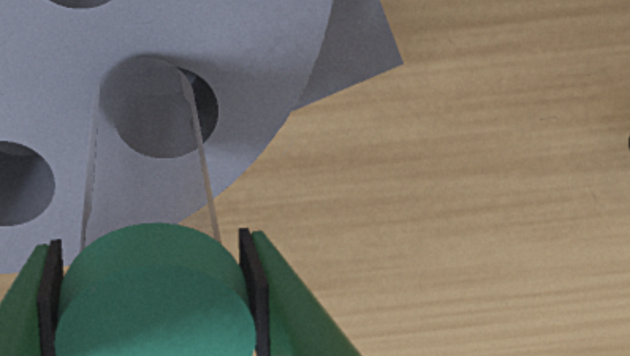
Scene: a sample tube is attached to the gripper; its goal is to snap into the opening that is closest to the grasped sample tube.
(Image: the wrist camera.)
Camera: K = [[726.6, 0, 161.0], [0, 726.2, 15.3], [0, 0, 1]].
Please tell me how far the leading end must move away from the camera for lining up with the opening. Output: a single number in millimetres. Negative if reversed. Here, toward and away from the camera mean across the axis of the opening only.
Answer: +5

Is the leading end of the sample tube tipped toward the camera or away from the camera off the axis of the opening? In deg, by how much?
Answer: away, 1°

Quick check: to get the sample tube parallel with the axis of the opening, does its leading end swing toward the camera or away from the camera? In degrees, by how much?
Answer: toward, 1°

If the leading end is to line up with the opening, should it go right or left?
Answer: right

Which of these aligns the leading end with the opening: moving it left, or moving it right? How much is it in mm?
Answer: right, 5 mm
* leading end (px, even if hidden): [143, 101]
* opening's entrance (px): [166, 113]
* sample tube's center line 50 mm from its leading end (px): [150, 239]
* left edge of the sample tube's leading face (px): [97, 105]
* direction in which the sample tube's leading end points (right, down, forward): [-0.05, -0.37, 0.93]
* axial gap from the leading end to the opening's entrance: 2 mm
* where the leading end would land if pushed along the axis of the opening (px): [143, 97]
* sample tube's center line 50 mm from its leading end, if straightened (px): [150, 242]
